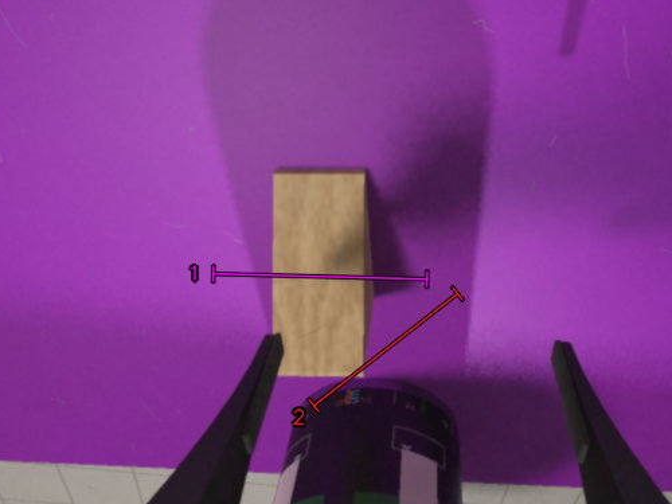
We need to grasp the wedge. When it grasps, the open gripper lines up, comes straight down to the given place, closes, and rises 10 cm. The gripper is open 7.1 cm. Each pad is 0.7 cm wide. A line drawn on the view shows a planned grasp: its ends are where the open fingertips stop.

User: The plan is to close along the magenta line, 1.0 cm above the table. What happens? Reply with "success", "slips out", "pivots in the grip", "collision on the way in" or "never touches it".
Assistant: success
